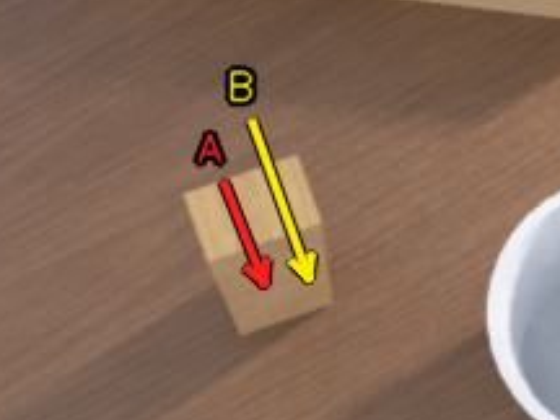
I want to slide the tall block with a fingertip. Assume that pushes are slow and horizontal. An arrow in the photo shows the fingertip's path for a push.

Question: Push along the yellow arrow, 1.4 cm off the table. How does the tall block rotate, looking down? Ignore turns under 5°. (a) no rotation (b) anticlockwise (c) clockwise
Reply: c
